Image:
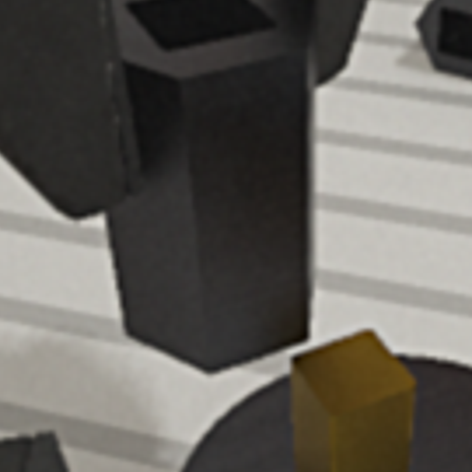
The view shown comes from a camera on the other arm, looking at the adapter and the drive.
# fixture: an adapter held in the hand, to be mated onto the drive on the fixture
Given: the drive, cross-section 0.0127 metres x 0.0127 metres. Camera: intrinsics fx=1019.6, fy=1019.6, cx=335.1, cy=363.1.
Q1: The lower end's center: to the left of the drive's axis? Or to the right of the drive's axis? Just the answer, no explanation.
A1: Left
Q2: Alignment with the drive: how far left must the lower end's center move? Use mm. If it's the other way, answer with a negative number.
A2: -17
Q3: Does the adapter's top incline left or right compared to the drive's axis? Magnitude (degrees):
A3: Right, 0.8 degrees
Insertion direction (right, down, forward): [0.00, 0.72, 0.70]
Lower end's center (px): [223, 306]
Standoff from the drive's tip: 3 mm
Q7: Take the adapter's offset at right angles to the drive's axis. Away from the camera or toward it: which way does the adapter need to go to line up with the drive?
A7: toward
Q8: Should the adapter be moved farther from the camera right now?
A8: No
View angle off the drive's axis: 45.5 degrees
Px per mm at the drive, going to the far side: 5.4
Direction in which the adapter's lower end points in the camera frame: [-0.01, 0.72, 0.69]
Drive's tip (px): [352, 370]
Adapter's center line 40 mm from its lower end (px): [200, 24]
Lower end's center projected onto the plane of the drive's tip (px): [225, 322]
